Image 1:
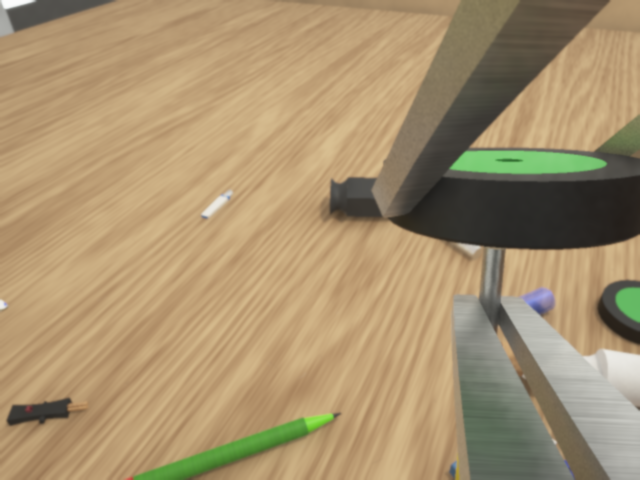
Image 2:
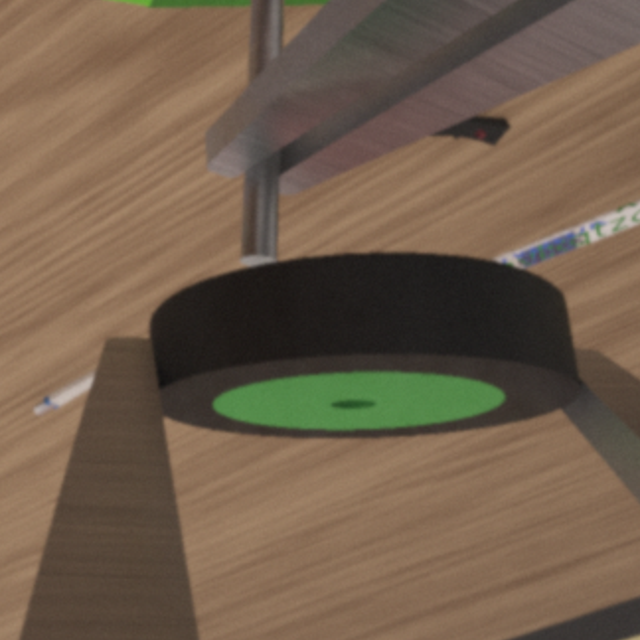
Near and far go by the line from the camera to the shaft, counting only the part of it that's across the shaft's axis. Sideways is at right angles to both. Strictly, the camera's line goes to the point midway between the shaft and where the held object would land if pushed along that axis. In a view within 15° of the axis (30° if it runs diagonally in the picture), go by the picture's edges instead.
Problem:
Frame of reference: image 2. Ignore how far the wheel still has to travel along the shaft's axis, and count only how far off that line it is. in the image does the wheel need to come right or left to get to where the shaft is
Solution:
left
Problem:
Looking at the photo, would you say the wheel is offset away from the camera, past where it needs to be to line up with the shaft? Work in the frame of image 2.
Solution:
No
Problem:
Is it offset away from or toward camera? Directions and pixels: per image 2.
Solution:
Toward
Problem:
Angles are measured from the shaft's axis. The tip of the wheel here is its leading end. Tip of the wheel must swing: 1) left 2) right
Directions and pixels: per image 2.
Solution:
2
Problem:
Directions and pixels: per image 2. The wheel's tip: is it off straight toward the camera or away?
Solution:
Away, by 2°.
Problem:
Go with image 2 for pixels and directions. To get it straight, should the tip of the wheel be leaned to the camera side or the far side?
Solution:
Lean it 2° to the camera side.
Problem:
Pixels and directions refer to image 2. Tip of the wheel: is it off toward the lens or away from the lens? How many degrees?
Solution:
Away from the lens, 2°
